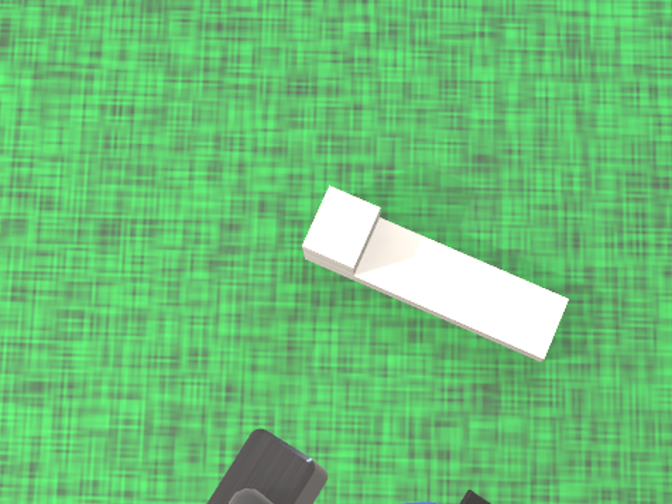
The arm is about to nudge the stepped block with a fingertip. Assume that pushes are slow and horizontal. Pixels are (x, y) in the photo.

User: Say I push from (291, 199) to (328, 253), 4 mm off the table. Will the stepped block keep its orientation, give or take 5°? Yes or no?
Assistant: No
